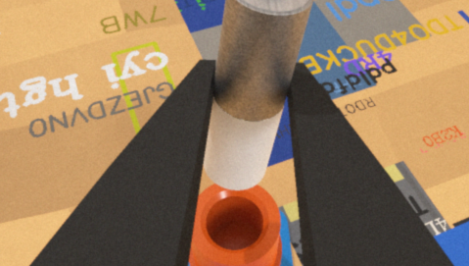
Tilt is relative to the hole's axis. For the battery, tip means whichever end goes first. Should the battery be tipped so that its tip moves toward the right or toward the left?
Its tip should move toward the right.
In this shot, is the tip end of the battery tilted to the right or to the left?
It's tilted to the left.
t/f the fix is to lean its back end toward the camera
true
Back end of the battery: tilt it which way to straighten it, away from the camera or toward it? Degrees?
Toward the camera, 5°
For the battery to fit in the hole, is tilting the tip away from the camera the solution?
Yes
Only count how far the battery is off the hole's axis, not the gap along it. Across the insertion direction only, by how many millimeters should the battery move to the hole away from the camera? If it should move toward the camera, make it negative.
-5 mm
